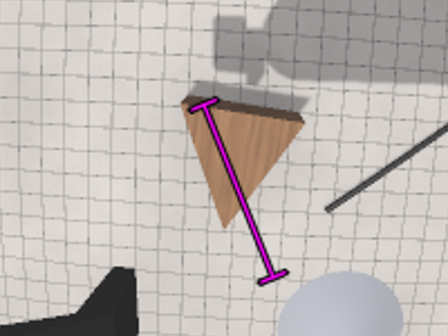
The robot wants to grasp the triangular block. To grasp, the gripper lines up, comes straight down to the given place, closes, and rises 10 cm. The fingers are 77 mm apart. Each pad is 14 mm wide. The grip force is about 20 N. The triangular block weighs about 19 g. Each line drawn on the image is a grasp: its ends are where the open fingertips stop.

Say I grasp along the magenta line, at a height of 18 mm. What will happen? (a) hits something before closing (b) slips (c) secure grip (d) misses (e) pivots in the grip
a
